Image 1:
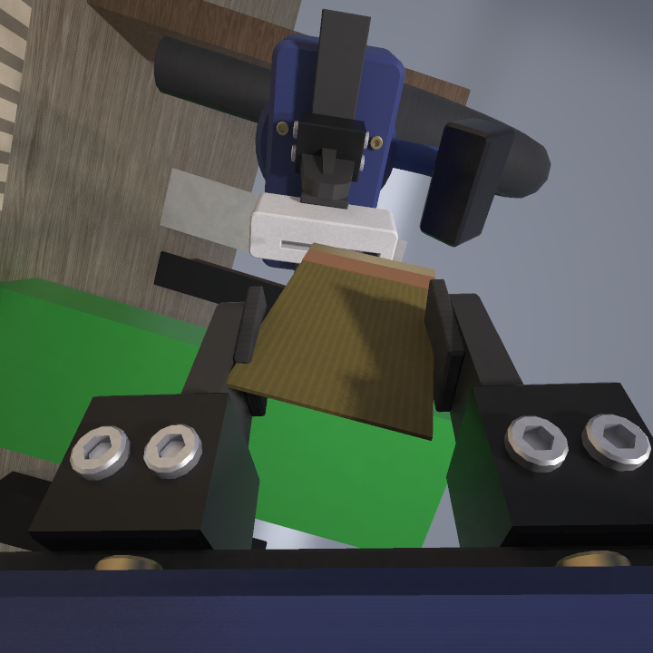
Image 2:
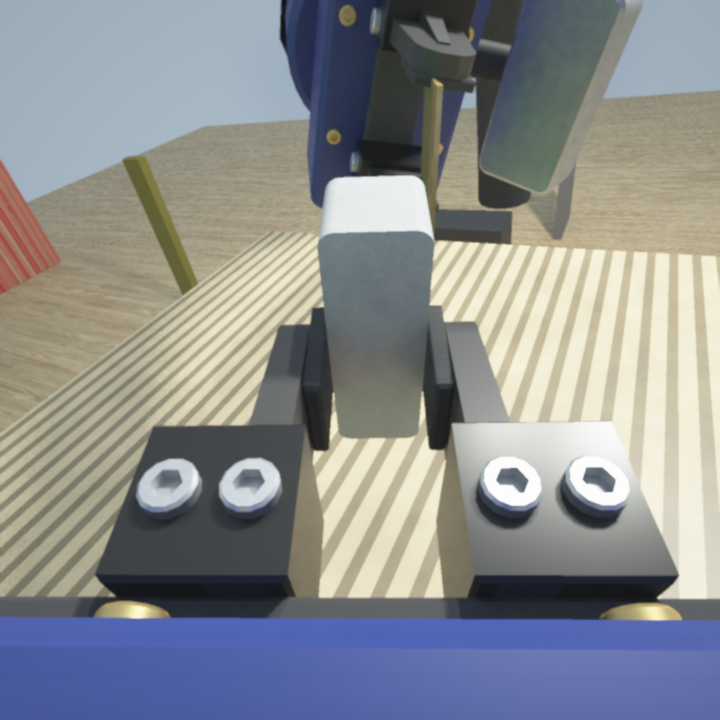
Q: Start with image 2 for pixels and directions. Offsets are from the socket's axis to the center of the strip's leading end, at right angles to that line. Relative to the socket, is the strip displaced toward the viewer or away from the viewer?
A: Toward the viewer
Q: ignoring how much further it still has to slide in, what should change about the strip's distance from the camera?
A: make it farther
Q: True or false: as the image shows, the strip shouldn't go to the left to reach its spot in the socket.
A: False
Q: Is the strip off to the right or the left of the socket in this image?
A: The right
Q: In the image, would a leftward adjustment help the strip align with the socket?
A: Yes
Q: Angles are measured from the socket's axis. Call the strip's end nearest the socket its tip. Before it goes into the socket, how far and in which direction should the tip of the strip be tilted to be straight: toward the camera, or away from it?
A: 12° away from the camera
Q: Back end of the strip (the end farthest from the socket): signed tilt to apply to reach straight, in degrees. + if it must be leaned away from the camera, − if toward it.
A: -12°
